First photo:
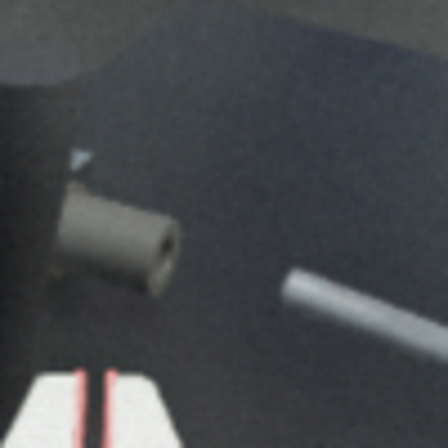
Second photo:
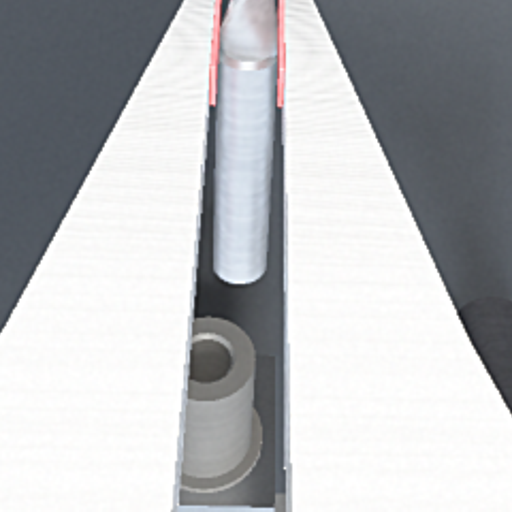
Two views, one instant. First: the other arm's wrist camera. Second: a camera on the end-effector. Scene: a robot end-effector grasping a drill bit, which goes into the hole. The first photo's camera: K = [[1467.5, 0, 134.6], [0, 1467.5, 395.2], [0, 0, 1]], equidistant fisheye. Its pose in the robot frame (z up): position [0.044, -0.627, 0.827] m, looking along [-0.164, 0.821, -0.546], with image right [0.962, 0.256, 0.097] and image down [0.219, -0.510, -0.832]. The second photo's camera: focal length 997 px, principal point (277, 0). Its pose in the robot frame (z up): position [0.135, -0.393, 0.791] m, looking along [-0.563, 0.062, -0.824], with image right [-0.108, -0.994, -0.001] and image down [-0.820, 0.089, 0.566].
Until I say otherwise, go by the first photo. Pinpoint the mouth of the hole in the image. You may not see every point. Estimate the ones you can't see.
(164, 258)
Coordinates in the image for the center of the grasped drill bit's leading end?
(286, 287)
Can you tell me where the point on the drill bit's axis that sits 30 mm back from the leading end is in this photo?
(429, 343)
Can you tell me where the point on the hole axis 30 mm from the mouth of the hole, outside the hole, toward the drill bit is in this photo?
(302, 299)
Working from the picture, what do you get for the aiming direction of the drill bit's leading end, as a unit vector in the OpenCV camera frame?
[-0.90, -0.37, 0.24]
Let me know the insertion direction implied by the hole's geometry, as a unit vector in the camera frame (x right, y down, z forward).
[-0.91, -0.30, 0.29]
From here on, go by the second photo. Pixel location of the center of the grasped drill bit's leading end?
(239, 267)
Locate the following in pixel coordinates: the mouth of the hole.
(206, 357)
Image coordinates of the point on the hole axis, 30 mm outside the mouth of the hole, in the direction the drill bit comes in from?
(207, 233)
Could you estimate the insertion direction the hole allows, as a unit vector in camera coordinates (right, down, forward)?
[-0.05, 0.82, 0.57]
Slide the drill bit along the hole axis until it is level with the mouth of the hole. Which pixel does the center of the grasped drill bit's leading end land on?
(235, 380)
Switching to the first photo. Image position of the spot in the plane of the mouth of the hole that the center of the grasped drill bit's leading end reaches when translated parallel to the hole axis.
(157, 249)
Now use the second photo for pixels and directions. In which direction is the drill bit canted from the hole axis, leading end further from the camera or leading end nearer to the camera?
nearer
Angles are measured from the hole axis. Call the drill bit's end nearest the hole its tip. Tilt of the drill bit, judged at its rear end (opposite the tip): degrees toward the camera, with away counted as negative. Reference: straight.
-5°
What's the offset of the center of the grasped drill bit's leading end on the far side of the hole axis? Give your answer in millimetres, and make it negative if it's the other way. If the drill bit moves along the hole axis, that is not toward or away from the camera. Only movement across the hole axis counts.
-4
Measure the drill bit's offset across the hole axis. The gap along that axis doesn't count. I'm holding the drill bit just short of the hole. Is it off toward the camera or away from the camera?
It's off toward the camera.
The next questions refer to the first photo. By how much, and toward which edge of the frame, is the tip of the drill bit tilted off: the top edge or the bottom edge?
5° toward the top edge
